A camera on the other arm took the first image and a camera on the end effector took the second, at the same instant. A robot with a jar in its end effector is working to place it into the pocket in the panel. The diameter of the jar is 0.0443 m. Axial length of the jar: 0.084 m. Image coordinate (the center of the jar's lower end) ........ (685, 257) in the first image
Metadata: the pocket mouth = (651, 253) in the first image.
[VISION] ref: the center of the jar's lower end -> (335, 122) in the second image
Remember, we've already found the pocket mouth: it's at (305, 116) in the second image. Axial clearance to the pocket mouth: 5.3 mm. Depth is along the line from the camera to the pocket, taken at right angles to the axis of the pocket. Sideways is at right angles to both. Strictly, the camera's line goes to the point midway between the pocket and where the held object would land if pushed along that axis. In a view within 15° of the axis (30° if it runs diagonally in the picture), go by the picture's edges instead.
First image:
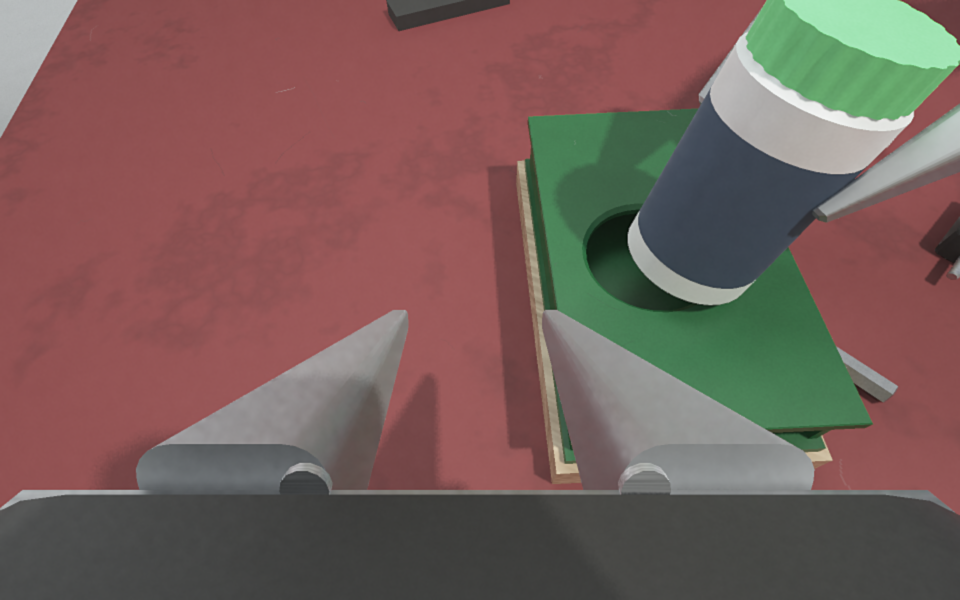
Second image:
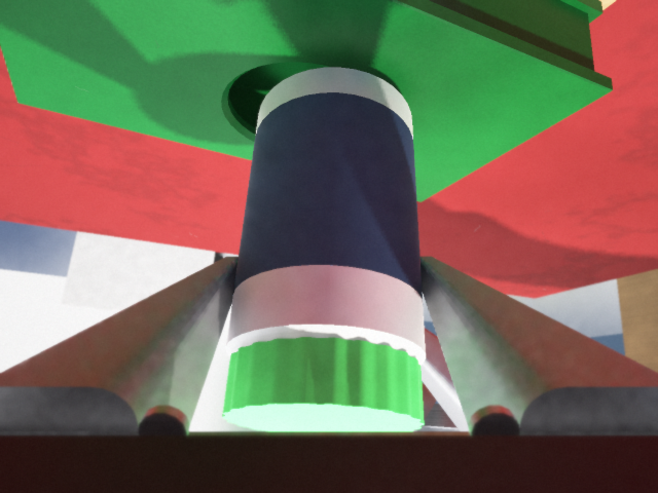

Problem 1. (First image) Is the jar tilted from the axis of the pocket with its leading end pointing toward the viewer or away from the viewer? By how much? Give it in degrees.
8° toward

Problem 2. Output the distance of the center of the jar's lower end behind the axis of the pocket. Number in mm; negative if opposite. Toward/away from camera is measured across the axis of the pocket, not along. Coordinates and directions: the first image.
-0.1
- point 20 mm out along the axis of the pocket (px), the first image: (666, 217)
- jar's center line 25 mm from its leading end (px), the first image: (723, 206)
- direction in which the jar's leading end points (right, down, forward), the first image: [-0.16, 0.58, 0.80]
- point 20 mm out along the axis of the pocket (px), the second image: (299, 175)
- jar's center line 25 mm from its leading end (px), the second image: (332, 193)
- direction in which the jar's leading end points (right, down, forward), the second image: [0.04, -0.88, 0.47]
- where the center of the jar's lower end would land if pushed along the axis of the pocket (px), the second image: (336, 106)
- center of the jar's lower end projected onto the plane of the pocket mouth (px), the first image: (680, 266)

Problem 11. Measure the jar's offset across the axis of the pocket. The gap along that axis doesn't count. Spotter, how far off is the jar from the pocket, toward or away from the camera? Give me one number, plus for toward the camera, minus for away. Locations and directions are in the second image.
+6.7 mm

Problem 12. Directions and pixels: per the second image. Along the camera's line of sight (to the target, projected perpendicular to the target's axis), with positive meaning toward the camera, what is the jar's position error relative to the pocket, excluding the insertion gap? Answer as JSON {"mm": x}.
{"mm": 6.7}
